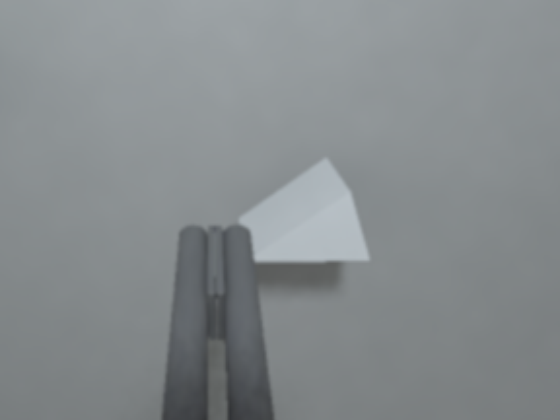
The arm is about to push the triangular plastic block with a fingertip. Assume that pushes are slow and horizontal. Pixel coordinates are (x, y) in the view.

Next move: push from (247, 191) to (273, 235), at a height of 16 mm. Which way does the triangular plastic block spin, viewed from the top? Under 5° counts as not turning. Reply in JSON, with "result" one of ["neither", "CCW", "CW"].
{"result": "CCW"}
